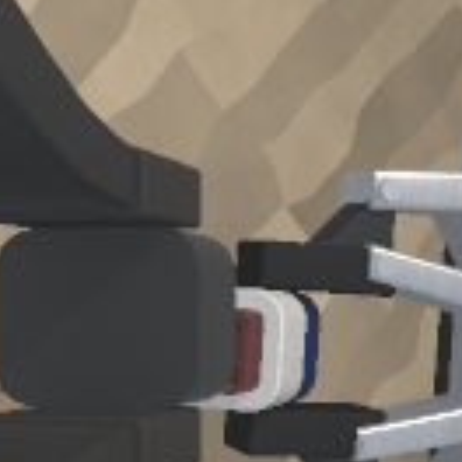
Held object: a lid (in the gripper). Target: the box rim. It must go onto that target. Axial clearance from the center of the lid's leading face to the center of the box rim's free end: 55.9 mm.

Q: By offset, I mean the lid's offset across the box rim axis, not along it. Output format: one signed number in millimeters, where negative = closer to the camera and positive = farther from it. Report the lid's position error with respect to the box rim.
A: -15
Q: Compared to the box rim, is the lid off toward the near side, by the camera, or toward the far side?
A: Toward the near side, 15 mm.
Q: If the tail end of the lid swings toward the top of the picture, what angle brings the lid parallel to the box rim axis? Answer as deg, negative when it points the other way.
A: -0.2
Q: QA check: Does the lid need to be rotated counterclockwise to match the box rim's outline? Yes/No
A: No
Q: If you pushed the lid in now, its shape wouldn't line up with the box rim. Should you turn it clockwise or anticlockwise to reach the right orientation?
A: Turn it clockwise.
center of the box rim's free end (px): [191, 348]
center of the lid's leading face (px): [139, 317]
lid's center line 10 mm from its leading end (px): [105, 317]
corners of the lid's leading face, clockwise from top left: [46, 237], [236, 234], [236, 401], [46, 398]
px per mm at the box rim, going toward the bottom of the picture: 5.6
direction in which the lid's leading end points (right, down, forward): [0.24, 0.00, 0.97]
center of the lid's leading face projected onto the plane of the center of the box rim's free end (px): [268, 316]
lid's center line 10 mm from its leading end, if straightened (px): [106, 318]
